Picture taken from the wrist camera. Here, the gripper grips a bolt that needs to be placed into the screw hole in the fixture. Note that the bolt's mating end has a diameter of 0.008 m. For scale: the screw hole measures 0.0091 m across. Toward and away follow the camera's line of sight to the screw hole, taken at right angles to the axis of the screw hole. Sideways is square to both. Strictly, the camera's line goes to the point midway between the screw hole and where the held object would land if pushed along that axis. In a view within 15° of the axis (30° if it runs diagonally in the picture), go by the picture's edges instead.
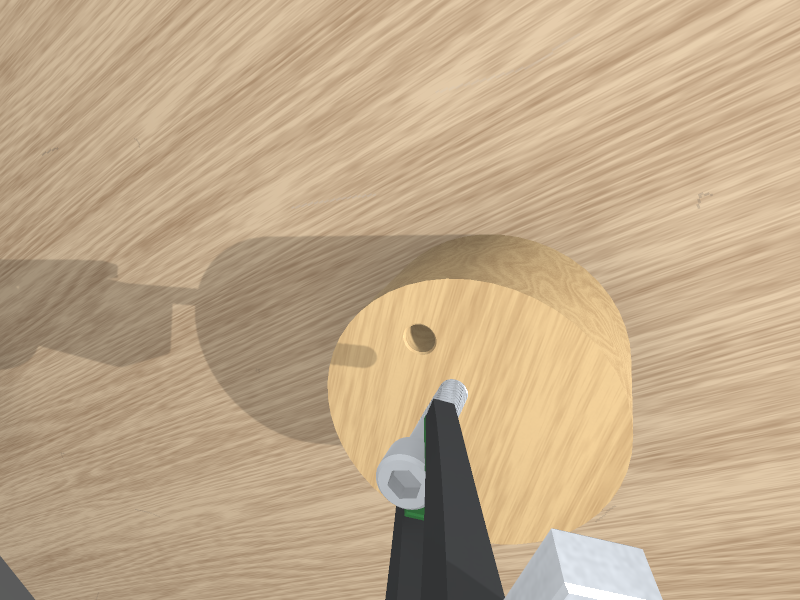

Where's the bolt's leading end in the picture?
(453, 392)
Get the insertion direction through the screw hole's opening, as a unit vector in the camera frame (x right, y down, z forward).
[0.34, -0.38, 0.86]
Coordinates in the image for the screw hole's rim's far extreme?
(413, 350)
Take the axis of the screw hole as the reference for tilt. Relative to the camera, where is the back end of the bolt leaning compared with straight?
Toward the camera
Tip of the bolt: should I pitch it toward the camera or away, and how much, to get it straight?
Toward, 7°
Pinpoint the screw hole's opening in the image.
(419, 339)
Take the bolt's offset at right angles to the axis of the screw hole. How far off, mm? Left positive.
-15.5 mm
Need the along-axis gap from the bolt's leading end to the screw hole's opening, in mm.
15.9
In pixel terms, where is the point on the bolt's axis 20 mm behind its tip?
(433, 429)
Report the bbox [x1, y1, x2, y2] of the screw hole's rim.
[405, 325, 434, 353]
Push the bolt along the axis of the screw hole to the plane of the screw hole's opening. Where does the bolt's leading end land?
(468, 363)
